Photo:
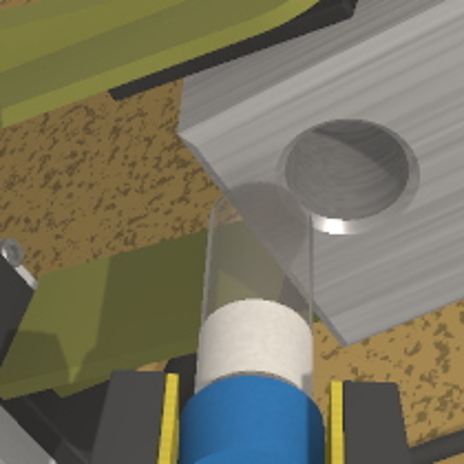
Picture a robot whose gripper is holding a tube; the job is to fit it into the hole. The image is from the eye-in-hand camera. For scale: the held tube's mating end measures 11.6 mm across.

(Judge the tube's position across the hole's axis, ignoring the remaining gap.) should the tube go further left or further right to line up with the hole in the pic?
further right

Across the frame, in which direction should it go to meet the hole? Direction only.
right

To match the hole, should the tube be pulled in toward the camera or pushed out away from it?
Pulled in

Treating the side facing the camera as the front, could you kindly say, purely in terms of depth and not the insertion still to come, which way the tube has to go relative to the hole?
Toward the front
